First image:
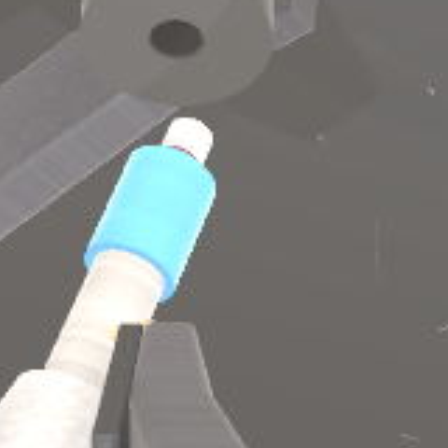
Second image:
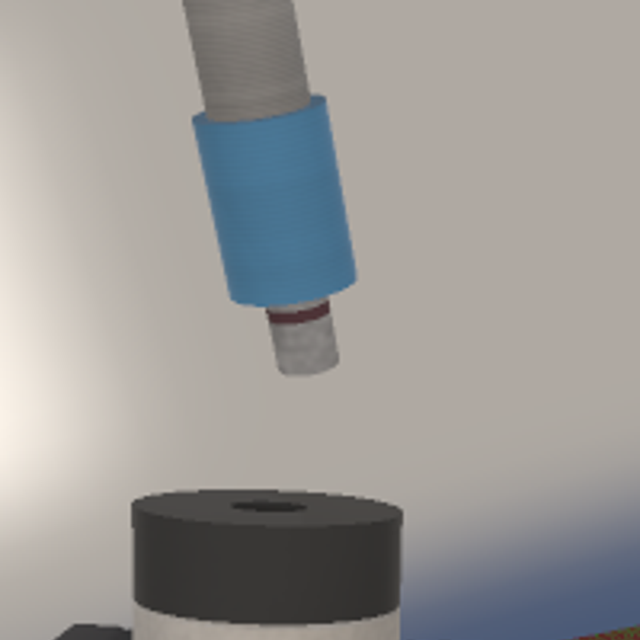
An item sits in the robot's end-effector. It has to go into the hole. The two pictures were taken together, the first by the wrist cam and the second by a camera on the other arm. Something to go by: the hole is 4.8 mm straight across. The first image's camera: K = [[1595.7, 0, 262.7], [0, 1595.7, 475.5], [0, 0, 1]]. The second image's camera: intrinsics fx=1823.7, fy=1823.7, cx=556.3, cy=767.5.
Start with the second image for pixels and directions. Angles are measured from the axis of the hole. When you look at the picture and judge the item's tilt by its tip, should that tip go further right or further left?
The tip should go further left.

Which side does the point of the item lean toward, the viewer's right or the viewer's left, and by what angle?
The viewer's right, 12°

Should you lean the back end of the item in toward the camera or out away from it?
away

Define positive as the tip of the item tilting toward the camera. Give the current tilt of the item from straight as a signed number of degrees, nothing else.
-14

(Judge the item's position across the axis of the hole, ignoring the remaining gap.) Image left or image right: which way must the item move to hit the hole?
Image left

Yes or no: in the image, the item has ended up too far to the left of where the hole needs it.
No

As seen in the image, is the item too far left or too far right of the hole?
Too far right
